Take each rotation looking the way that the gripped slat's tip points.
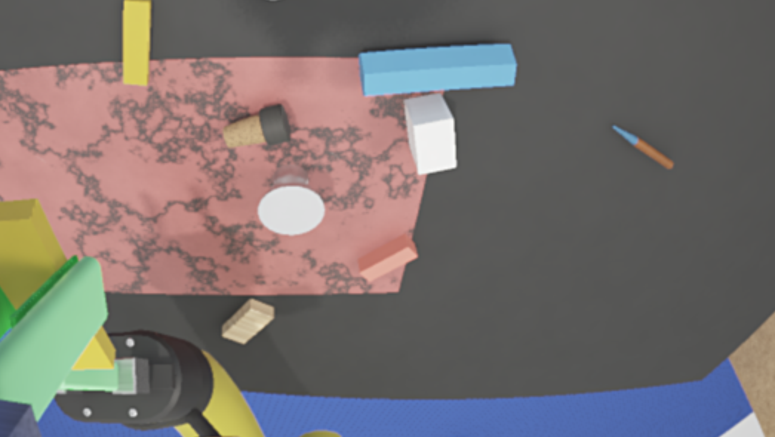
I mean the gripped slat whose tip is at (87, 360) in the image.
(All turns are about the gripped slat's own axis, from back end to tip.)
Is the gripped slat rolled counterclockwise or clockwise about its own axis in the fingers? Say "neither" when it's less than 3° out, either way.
Counterclockwise
